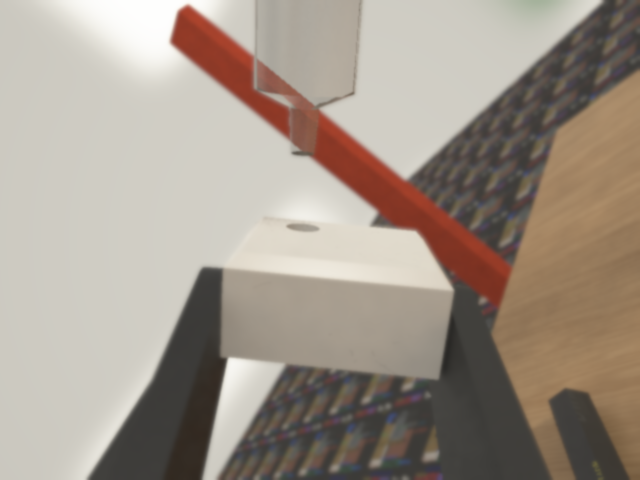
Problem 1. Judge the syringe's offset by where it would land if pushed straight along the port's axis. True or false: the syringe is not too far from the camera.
False
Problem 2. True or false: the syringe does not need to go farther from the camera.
True
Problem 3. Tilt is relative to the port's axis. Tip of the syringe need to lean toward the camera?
Yes
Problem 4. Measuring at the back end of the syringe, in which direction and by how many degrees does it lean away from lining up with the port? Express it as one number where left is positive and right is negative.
+2°
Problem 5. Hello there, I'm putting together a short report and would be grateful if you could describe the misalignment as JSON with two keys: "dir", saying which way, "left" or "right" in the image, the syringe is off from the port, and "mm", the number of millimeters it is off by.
{"dir": "left", "mm": 1.3}
